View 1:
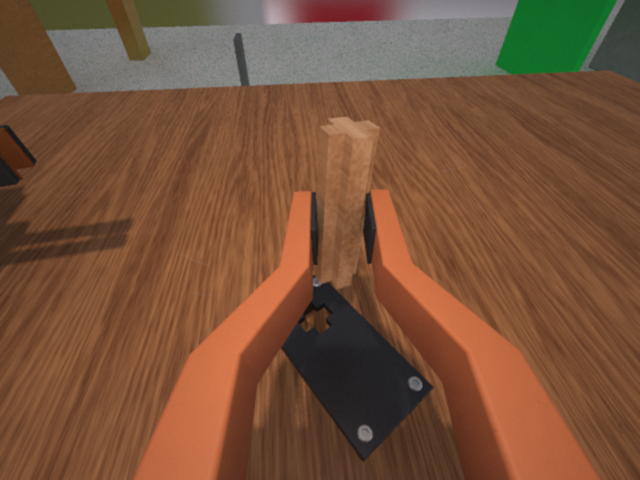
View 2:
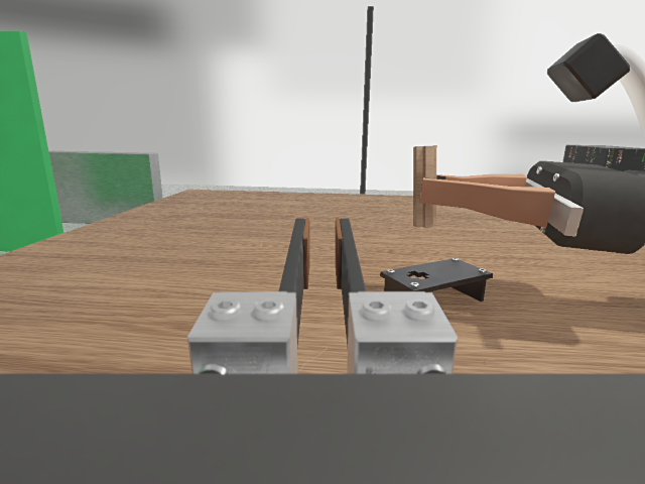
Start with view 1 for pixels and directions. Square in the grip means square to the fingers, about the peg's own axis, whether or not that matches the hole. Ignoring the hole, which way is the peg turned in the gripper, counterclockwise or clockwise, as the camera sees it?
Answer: It's turned counterclockwise in the gripper.
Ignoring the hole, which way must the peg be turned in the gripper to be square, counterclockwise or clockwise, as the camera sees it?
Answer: It must be turned clockwise in the gripper.
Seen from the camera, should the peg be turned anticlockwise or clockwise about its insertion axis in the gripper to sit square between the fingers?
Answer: Clockwise
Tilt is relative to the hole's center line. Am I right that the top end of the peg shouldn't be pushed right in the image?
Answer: Yes
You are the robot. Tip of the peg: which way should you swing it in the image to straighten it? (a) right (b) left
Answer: a
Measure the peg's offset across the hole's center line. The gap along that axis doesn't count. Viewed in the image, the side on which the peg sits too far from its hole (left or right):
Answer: Right
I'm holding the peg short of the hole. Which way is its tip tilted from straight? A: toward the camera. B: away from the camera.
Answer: A
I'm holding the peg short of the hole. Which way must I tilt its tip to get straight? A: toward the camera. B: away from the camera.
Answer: B
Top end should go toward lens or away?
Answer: toward
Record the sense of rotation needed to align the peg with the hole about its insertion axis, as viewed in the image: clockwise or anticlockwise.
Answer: anticlockwise
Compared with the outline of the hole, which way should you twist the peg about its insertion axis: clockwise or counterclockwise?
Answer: Twist it counterclockwise.
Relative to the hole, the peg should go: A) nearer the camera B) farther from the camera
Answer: B
